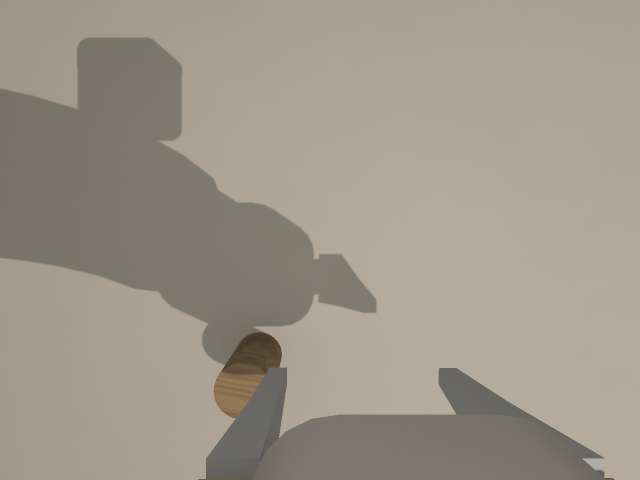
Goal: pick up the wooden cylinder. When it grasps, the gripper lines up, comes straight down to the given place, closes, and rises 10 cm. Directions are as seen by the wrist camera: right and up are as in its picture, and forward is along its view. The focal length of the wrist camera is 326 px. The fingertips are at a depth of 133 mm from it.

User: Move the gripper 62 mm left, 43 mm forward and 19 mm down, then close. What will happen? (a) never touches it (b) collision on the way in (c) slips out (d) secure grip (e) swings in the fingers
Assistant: d

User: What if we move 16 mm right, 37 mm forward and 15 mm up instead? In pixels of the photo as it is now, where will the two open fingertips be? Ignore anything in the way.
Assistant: [324, 316] and [443, 317]

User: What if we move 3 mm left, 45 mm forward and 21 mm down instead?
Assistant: [290, 379] and [403, 379]

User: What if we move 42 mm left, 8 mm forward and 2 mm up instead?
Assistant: [193, 364] and [336, 364]

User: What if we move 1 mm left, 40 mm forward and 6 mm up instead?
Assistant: [292, 332] and [409, 332]

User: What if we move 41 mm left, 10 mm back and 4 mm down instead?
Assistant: [175, 399] and [341, 399]

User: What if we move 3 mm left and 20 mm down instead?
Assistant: [280, 425] and [432, 425]

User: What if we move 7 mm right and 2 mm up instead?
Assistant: [302, 370] and [454, 370]

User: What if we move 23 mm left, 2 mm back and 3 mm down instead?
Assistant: [230, 384] and [384, 385]
